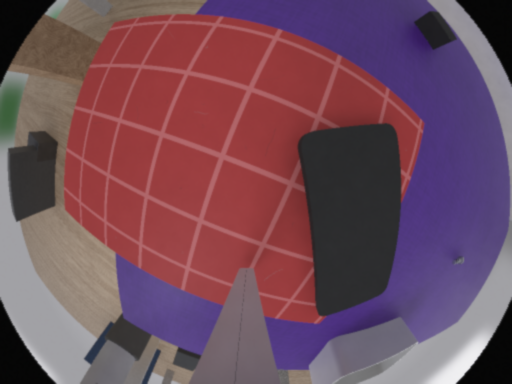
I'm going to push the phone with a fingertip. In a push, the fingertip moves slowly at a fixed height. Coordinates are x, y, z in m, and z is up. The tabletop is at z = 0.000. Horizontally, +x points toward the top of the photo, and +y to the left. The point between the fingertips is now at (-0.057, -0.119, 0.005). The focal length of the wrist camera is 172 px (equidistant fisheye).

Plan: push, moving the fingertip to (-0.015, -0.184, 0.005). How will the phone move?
It slides, and turns clockwise by about 15° (seen from above).

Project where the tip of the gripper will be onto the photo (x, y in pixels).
(340, 217)

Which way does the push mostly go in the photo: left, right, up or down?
right

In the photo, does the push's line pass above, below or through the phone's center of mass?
Above it

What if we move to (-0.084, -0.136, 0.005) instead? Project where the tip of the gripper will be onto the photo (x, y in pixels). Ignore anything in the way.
(268, 295)
